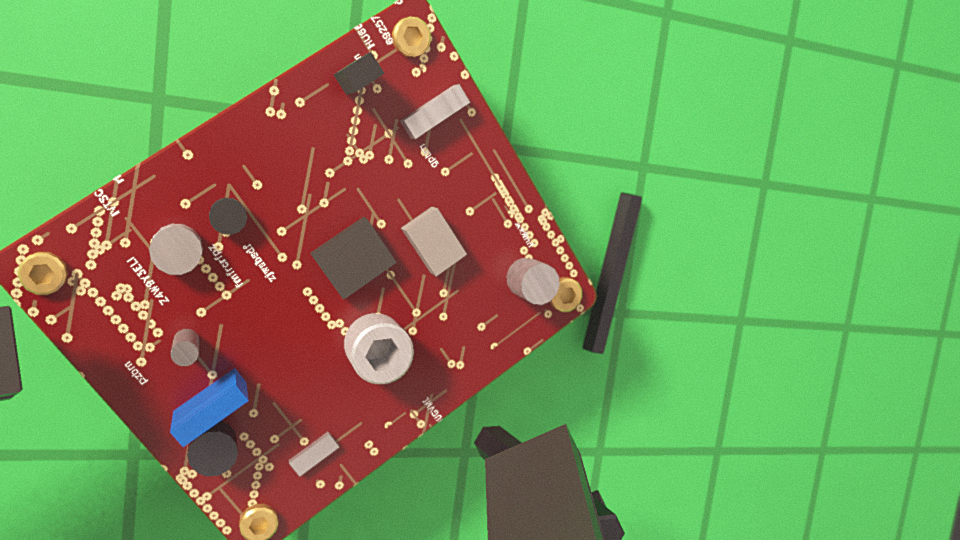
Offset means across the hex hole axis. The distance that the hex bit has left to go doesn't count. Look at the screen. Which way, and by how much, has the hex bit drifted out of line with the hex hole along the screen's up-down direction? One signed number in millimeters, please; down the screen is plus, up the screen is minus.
+11.3 mm

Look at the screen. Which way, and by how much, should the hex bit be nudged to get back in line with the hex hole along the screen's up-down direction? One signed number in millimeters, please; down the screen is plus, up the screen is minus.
-11.3 mm

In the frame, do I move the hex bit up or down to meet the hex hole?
up

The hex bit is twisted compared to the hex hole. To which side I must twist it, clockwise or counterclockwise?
Counterclockwise

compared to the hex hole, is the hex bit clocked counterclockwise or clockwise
clockwise

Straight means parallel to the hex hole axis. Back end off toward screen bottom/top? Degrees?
Toward screen top, 3°

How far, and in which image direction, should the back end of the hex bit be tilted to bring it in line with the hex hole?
2° to the left

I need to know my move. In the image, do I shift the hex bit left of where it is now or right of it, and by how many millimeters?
Left of it, 13.3 mm

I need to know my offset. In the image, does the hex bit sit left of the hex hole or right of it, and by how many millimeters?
Right of it, 13.3 mm
